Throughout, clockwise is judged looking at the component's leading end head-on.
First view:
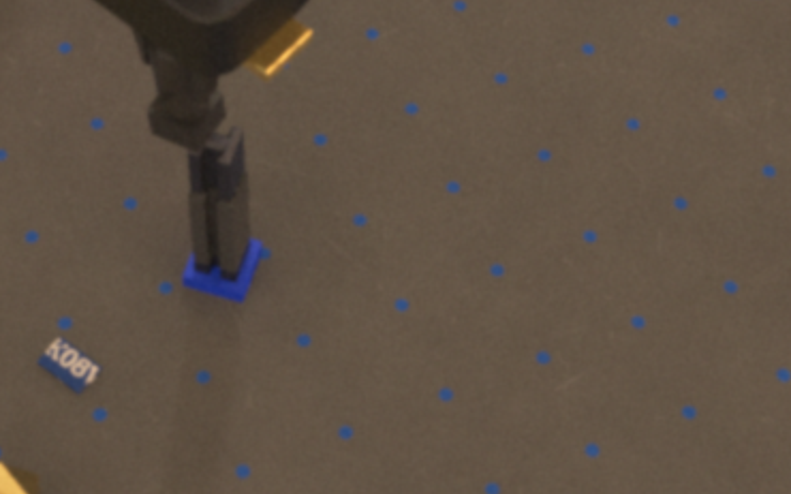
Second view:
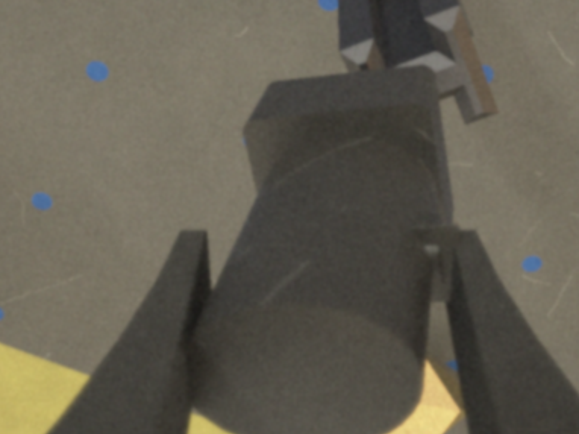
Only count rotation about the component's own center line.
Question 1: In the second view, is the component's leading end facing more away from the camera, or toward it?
away

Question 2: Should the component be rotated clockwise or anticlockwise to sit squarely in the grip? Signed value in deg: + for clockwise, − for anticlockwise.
-10
